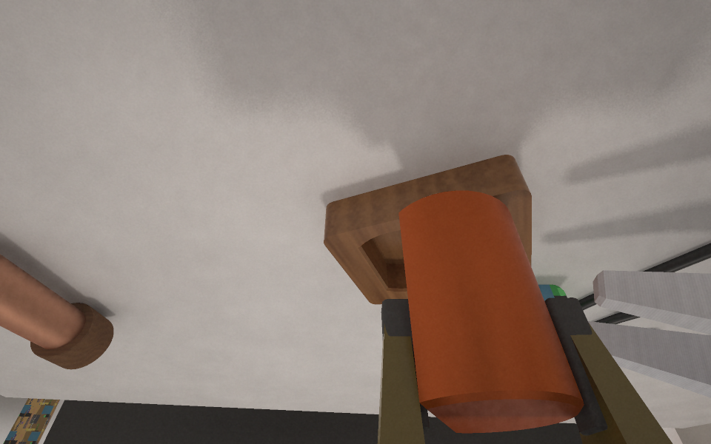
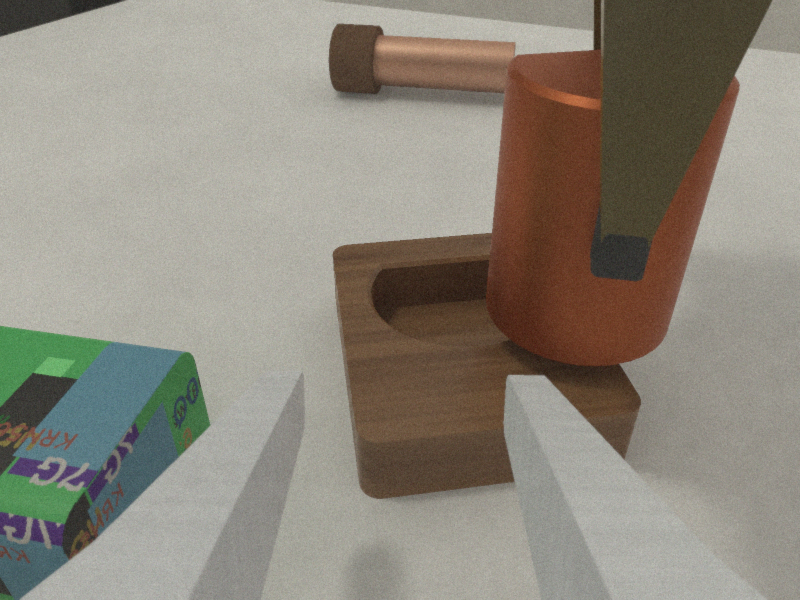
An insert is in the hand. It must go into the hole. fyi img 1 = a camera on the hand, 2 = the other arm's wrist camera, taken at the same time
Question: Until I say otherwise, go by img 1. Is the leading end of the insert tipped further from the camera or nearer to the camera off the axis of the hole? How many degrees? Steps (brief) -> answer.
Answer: Leading end at (446, 230)
50 mm back along its center line: (483, 397)
If it were straight, that would be at (483, 397)
The difference has a component of 0.0 px further from the camera
At about 1.04 px/mm, that's 0.0 / 1.04 = 0.0 mm
Its tail end leans asin(0.0 / 50) = 0° that way
Final answer: 0°

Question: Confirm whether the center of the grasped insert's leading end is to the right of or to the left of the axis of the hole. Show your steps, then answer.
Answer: Leading end at (446, 230), hole at (406, 264)
Gap along the axis ≈ 4.9 mm
Pushed straight in, it lands at (444, 219)
Its miss has a component of 44.2 px to the right
Scale that way ≈ 2.76 px/mm
Offset = 44.2 / 2.76 = 16.0 mm
Final answer: Right

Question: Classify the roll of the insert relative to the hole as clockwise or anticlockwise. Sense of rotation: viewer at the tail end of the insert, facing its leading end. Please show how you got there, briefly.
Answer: Across its leading end, its midline runs from (404, 241) to (492, 219)
Matched to the hole, that would run from (404, 240) to (492, 220)
So it's rolled about 2° anticlockwise
Final answer: Anticlockwise

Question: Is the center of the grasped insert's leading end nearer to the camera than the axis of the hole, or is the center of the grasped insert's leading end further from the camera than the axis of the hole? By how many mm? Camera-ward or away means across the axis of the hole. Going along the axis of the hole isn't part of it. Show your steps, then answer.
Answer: Img 1: leading end at (446, 230), hole at (406, 264)
Img 2: leading end at (574, 310), hole at (457, 288)
Let g be the gap along the axis, d the offset away from img 1's camera, and s the offset to the right in img 1
s ≈ 16.0 mm
In img 1 it looks -9.6 mm out along the axis: 0.84 g + 0.53 d - 0.04 s = -9.6
In img 2 it looks 26.5 mm across the axis (right is positive): -0.99 d + 0.13 s = 26.5
Solving: g = 4.9 mm, d = -24.7 mm
Final answer: Nearer, 24.7 mm
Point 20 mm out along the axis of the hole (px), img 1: (411, 311)
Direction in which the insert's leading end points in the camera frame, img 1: [0.00, -0.77, 0.64]
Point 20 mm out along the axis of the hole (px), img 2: (461, 217)
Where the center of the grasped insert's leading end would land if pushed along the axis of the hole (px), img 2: (571, 327)

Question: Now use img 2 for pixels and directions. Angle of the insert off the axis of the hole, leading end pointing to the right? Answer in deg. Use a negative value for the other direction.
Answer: 0
